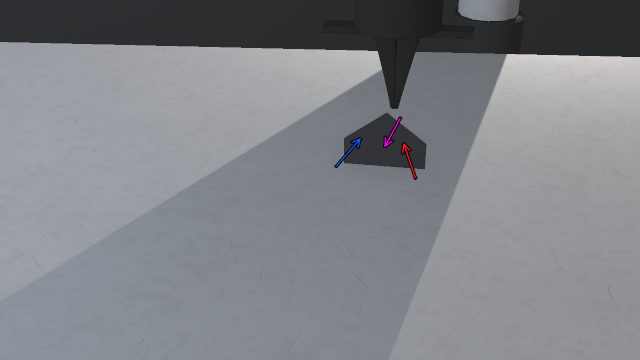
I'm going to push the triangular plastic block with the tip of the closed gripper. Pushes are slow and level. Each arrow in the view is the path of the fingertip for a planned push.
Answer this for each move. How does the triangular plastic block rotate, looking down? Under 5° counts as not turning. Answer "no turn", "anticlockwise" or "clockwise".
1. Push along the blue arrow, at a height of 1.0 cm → clockwise
